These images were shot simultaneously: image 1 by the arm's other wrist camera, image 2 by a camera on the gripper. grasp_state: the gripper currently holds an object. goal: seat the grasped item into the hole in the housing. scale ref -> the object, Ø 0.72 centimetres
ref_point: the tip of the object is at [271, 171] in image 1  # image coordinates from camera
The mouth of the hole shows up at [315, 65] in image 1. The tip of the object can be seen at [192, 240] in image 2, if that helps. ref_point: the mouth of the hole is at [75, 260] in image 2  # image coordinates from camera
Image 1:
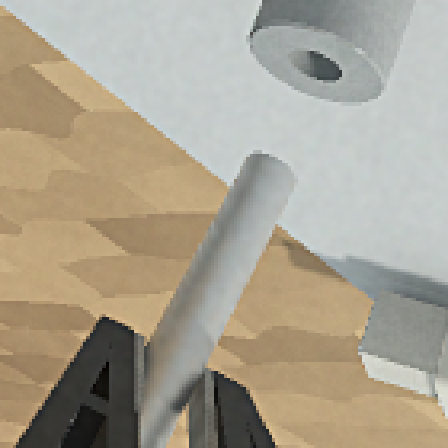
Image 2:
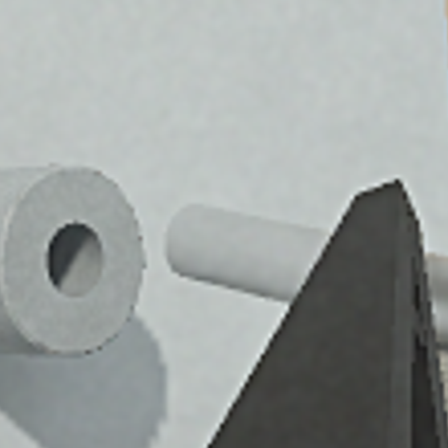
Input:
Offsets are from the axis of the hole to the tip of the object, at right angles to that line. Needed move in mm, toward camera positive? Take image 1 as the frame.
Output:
3.1 mm
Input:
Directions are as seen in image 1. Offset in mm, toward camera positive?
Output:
-3.1 mm
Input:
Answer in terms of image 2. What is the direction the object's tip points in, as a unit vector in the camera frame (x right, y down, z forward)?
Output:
[-0.67, -0.03, 0.74]
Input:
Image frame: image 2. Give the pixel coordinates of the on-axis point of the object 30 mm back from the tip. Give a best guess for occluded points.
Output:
[422, 294]
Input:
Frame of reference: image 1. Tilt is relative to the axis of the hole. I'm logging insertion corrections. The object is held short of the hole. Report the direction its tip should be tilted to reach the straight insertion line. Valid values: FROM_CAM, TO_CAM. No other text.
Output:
TO_CAM
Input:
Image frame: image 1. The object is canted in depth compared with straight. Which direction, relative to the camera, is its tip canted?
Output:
Away from the camera
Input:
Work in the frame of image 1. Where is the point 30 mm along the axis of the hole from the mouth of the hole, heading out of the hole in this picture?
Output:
[234, 278]
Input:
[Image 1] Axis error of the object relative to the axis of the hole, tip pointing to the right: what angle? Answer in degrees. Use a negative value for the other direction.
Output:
6
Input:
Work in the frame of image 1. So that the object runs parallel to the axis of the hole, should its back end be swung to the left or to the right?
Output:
right
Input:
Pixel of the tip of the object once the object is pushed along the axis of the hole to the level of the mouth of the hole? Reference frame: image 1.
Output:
[308, 73]
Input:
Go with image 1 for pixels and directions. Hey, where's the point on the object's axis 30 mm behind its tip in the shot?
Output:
[164, 379]
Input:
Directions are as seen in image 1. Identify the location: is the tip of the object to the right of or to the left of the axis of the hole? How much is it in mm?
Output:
left, 0.5 mm
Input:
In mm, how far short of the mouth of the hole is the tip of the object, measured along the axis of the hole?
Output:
14.5 mm
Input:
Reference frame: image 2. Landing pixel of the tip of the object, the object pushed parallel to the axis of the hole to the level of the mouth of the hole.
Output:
[95, 242]
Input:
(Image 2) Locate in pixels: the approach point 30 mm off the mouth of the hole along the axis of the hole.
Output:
[289, 257]
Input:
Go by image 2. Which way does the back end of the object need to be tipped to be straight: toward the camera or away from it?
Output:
The back end needs to be tipped away from the camera.
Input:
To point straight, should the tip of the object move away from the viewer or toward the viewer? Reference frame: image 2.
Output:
toward
